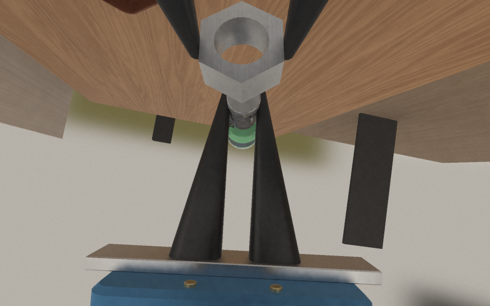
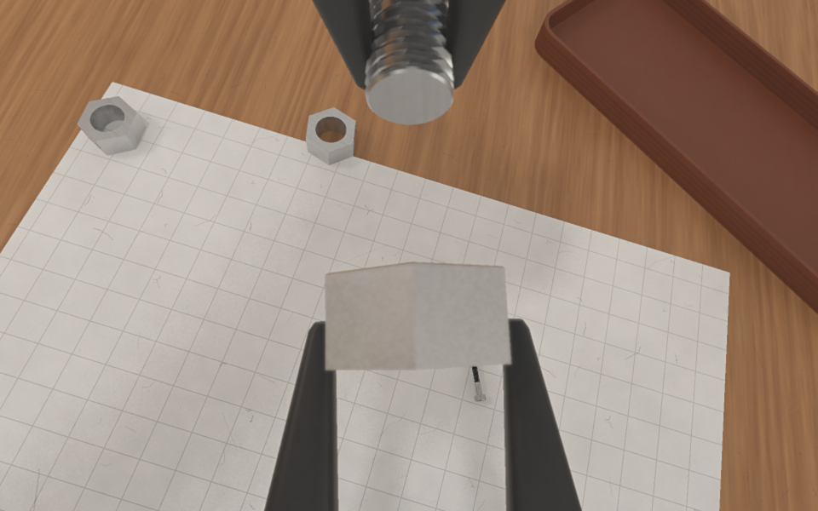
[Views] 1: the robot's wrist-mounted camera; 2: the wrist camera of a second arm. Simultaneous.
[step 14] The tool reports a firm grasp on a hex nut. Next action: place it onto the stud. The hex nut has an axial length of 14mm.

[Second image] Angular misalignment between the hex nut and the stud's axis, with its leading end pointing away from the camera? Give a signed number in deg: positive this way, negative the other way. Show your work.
If it were straight, the hex nut would be seen about 73° from end-on
It's seen about 83° from end-on
Its rear end leans 83 - 73 = 10° away from the camera, so its leading end points towards the camera
Answer: -10
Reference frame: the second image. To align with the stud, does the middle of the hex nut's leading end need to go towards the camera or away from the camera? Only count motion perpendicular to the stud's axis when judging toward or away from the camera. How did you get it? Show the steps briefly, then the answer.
The second image: leading end at (415,276), stud at (409,100)
The first image: leading end at (242,65), stud at (243,97)
Let g be the gap along the axis, d the offset away from the second image's camera, and s the offset to the right in the second image
s ≈ 0.8 mm
In the second image it looks 26.4 mm out along the axis: 0.8 g + 0.6 d = 26.4
In the first image it looks 10.9 mm out along the axis: 0.29 g + 0.96 d + 0.02 s = 10.9
Solving: g = 31.7 mm, d = 1.8 mm
Answer: Towards
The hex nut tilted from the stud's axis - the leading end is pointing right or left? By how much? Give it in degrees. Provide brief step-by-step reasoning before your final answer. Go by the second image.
Leading end at (415,276)
10 mm back along its center line: (418,340)
If it were straight, that would be at (416,339)
The difference has a component of 2.0 px right
At about 6.58 px/mm, that's 2.0 / 6.58 = 0.3 mm
Its rear end leans asin(0.3 / 10) = 2° that way, so its leading end points left
Answer: Left, 2 degrees
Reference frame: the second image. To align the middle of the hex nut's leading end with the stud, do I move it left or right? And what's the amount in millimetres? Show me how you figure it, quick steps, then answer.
Leading end at (415,276), stud at (409,100)
Gap along the axis ≈ 31.6 mm
Pushed straight on, it lands at (414,106)
Its miss has a component of 4.6 px right
Scale that way ≈ 5.67 px/mm
Offset = 4.6 / 5.67 = 0.8 mm
Answer: Left, 0.8 mm
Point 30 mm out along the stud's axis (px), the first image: (244,71)
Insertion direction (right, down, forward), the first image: [-0.01, 0.11, 0.99]
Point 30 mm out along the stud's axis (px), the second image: (410,262)
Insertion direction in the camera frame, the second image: [0.00, -0.94, 0.34]
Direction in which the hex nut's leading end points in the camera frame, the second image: [-0.03, -0.99, 0.17]
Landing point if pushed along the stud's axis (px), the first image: (242,93)
